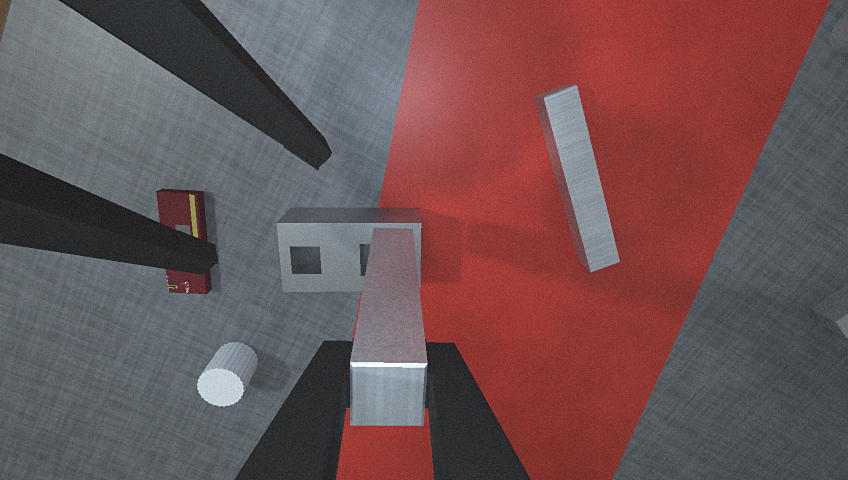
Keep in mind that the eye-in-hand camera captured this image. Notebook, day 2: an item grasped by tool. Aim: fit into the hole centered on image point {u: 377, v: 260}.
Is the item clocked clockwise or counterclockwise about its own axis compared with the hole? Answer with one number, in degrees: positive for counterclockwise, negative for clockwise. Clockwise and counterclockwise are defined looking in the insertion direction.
-2
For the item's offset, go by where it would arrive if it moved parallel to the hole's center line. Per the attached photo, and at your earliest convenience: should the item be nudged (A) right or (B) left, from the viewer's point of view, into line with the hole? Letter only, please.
B
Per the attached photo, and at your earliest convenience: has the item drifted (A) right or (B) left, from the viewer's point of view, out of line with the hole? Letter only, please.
A
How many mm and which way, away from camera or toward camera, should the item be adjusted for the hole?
17.9 mm away from the camera.
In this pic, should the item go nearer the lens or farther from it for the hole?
Farther
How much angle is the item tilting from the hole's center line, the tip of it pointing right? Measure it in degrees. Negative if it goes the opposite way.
0
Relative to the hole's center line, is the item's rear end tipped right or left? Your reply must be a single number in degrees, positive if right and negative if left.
0
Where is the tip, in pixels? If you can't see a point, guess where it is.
(392, 246)
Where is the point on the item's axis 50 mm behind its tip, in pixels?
(391, 295)
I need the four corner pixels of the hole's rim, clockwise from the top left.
(359, 244), (394, 243), (394, 275), (360, 276)
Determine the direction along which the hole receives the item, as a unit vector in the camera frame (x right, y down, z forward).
[-0.05, -0.32, 0.95]
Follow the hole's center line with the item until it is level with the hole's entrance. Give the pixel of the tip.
(393, 228)
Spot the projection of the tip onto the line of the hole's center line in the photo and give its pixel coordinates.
(374, 281)
